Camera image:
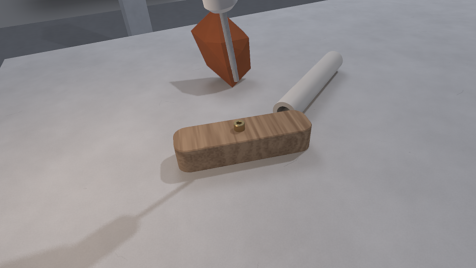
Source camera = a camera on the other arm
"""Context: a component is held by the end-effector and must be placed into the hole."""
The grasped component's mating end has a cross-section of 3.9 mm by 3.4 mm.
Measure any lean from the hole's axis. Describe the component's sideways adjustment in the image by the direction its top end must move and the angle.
Right, 7°

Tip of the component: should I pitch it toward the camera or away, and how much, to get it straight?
Toward, 11°
